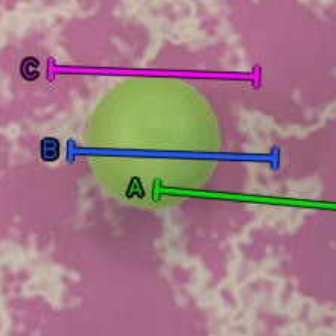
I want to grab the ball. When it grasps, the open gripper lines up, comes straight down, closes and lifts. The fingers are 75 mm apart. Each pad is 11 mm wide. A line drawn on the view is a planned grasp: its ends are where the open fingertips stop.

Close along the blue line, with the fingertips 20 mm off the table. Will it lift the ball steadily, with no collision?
Yes
